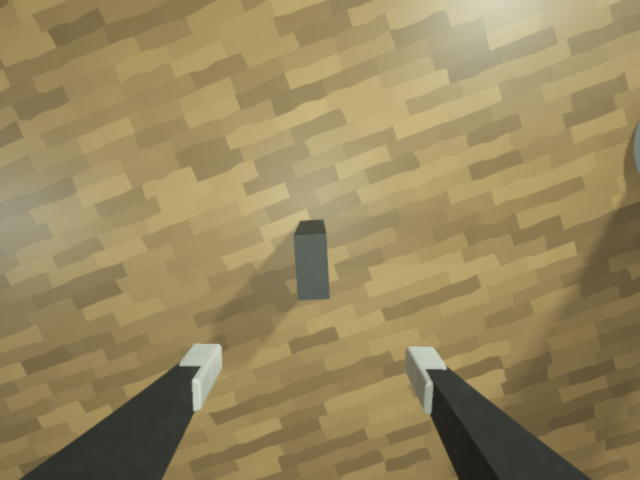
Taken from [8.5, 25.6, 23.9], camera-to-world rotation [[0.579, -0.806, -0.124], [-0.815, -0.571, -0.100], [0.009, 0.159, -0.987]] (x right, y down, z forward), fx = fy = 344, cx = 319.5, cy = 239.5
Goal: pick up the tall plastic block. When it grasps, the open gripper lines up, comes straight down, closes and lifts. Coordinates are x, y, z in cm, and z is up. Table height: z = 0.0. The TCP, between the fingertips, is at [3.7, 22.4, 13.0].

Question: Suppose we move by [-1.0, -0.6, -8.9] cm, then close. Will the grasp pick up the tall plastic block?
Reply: No

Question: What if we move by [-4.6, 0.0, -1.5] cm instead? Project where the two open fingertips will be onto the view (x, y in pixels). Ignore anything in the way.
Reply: [168, 427] and [324, 428]

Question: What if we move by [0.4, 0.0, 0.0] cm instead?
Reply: [228, 347] and [412, 350]

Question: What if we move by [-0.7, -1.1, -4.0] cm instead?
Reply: [258, 338] and [392, 339]

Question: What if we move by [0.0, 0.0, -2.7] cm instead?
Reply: [239, 324] and [388, 326]
